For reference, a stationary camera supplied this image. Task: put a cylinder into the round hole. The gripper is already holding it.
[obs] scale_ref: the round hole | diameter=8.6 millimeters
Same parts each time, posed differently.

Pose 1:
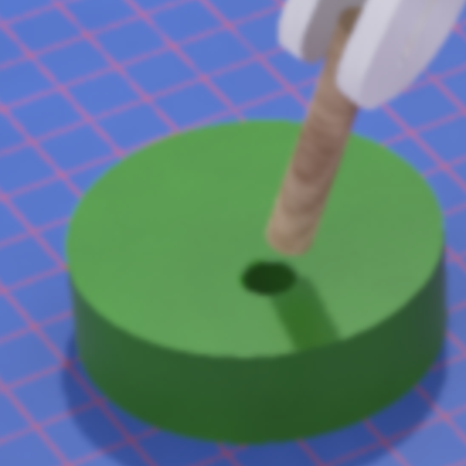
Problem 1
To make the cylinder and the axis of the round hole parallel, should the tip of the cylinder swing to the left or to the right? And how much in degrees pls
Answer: 16° right
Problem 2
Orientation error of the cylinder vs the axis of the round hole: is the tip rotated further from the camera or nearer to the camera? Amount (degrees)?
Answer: 10° further
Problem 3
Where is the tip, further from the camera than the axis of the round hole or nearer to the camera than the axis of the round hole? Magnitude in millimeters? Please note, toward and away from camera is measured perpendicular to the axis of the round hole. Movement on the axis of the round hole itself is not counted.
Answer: 0.7 mm further
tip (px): [289, 238]
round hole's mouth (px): [268, 276]
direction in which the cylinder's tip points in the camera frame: [-0.29, 0.62, 0.73]
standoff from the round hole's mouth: 6.7 mm

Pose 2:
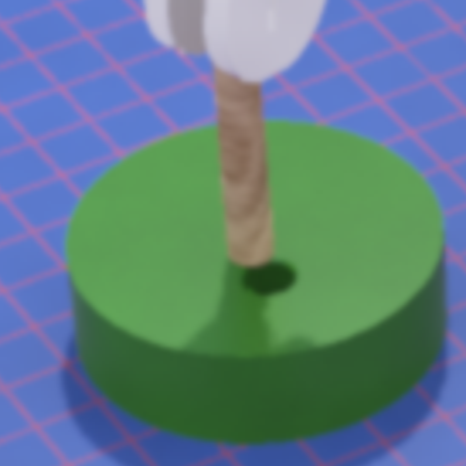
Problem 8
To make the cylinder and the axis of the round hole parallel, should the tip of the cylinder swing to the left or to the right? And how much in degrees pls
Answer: 0°
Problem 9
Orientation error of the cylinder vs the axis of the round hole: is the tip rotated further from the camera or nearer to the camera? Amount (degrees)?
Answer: 0°
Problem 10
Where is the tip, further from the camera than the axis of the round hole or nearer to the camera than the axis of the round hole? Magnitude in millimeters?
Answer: 5.5 mm further
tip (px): [251, 250]
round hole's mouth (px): [268, 276]
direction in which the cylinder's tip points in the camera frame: [0.00, 0.74, 0.67]
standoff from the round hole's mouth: 0.9 mm

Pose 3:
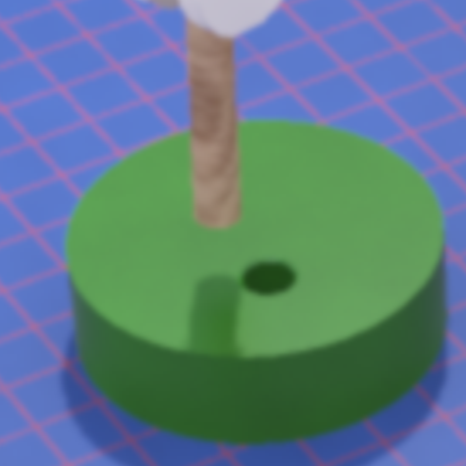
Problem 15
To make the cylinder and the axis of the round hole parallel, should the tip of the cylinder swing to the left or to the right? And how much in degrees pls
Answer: 2° right
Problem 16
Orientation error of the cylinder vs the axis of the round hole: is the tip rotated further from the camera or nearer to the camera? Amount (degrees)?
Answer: 2° nearer
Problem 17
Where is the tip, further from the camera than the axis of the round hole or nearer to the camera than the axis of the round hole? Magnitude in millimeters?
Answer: 3.7 mm further
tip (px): [218, 214]
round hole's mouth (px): [268, 276]
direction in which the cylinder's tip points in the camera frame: [-0.03, 0.77, 0.64]
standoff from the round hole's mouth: 10.0 mm
